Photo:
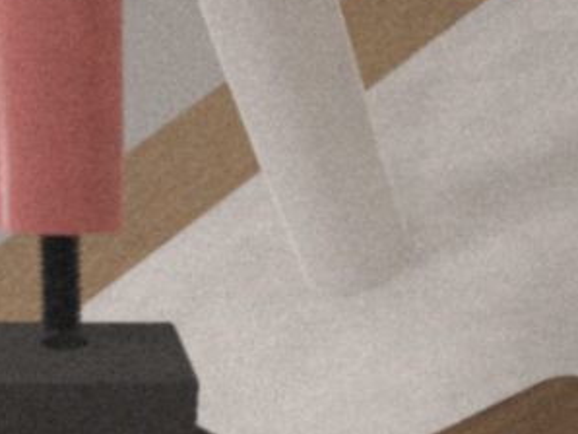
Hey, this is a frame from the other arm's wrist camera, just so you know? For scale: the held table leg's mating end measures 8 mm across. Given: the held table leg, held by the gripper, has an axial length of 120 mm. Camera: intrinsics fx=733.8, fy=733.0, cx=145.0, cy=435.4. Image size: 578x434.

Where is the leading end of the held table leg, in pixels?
[61, 329]

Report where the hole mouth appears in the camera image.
[64, 342]

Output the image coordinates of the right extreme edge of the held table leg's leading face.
[82, 329]

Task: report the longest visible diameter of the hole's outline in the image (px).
48 px

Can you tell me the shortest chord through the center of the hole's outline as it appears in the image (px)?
16 px

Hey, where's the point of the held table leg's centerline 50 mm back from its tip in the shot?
[55, 26]

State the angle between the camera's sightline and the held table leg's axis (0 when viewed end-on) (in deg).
76.5 deg

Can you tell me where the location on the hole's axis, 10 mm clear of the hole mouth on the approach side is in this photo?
[63, 290]

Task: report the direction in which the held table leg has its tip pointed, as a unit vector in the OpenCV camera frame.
[-0.02, 0.93, 0.37]

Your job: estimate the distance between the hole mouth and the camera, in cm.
14.1 cm

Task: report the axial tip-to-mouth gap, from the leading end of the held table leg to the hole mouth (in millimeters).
2.6 mm

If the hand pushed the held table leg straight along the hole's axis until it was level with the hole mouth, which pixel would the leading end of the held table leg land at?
[61, 342]

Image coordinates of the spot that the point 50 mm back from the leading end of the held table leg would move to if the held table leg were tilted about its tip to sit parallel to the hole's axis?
[55, 24]

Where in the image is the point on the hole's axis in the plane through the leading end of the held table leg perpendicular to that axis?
[64, 329]

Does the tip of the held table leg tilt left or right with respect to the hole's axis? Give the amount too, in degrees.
Left, 0.1 deg

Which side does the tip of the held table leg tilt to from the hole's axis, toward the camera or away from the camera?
Toward
